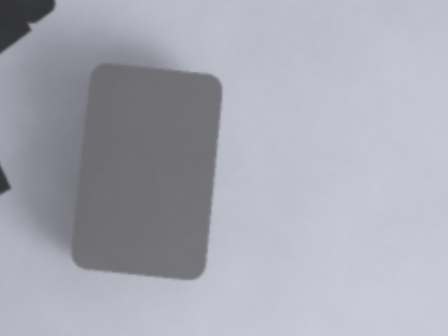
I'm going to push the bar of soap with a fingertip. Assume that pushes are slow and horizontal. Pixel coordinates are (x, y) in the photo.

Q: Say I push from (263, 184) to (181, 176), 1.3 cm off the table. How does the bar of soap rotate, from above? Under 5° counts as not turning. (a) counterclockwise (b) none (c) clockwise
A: b
